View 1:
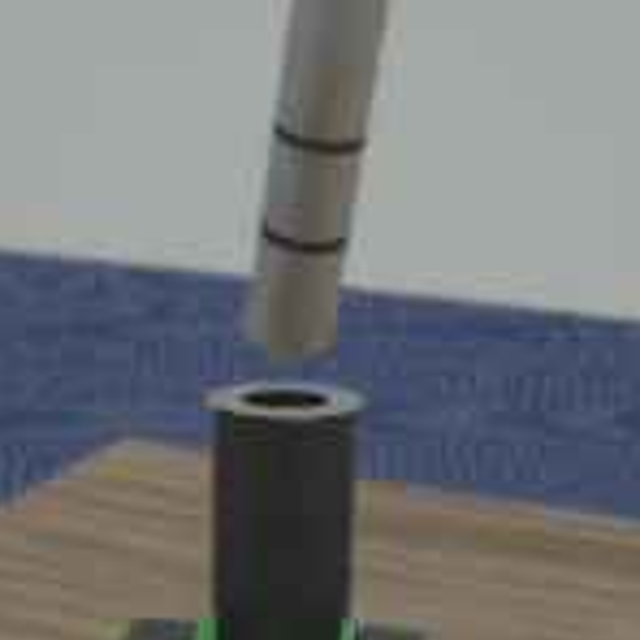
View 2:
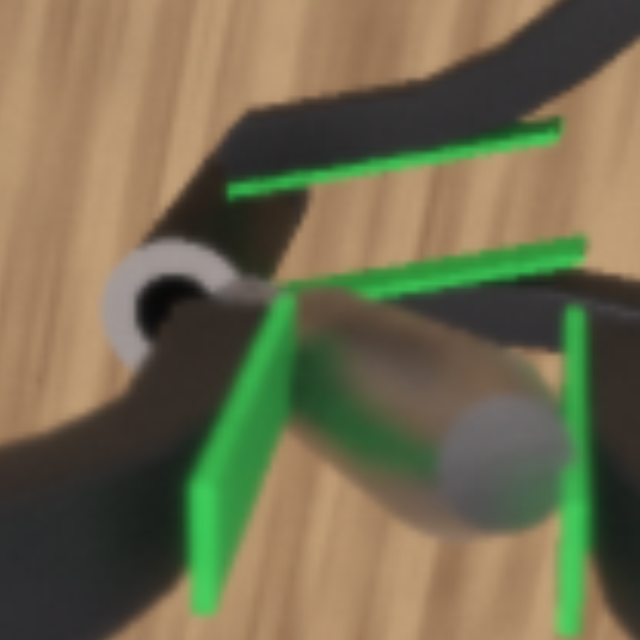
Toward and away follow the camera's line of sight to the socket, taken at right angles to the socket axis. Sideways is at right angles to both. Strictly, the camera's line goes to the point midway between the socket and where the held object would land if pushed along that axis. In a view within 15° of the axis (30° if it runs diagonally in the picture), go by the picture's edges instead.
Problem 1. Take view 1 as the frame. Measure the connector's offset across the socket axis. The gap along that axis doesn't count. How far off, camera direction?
6.6 mm too close to the camera.
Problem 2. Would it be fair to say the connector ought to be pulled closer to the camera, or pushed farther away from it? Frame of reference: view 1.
pushed
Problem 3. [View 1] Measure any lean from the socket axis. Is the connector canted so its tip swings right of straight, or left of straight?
Left
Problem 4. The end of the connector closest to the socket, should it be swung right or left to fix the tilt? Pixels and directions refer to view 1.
It should be swung right.
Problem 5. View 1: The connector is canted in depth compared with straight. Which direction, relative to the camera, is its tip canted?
Away from the camera
